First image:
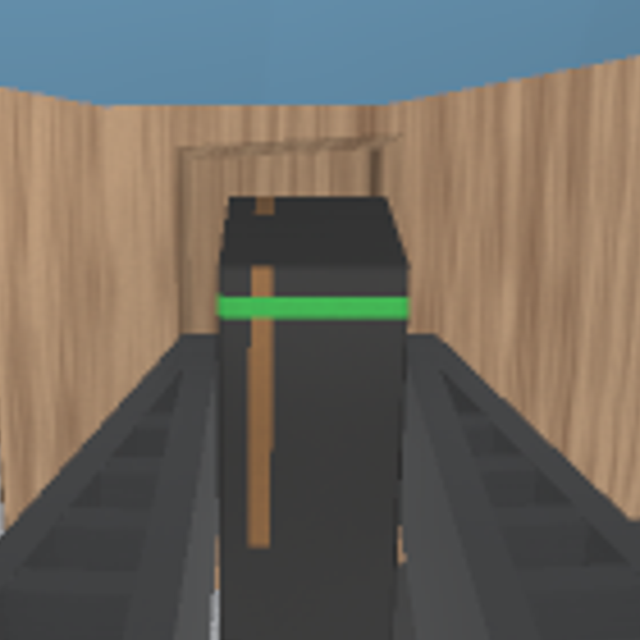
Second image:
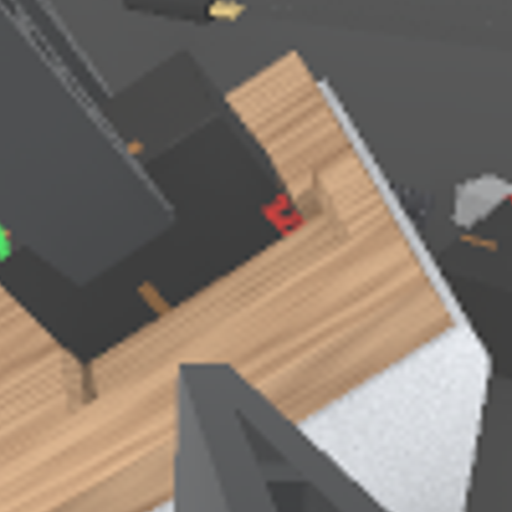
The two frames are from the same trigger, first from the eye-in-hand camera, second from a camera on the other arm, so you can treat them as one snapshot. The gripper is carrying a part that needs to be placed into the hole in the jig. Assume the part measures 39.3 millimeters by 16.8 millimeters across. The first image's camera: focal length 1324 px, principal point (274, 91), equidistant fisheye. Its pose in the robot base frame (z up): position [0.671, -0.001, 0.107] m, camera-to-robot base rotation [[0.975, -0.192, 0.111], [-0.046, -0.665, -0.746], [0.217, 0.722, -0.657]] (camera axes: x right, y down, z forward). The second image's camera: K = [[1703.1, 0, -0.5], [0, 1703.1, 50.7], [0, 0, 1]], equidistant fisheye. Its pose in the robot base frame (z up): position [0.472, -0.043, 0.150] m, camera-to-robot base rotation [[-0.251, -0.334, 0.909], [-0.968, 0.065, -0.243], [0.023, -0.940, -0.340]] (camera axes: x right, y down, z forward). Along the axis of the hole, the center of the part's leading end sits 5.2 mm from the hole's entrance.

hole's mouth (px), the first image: (291, 348)
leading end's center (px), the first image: (304, 368)
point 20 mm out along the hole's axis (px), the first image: (348, 418)
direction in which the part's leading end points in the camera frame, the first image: [0.00, -0.16, 0.99]
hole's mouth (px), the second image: (195, 287)
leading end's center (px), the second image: (179, 261)
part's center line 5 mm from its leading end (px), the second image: (162, 242)
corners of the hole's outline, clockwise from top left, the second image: (67, 328), (305, 177), (336, 240), (78, 401)
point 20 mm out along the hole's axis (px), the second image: (123, 190)
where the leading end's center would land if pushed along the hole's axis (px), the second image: (197, 286)
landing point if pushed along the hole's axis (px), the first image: (291, 351)
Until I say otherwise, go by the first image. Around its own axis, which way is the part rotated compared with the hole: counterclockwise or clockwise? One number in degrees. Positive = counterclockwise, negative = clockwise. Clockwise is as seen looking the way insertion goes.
-1
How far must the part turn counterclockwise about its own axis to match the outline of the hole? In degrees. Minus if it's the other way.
1
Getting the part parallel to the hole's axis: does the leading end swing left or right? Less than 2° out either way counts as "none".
left
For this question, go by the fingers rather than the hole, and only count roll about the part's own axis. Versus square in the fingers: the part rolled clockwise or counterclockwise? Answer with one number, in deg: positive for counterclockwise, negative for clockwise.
-1
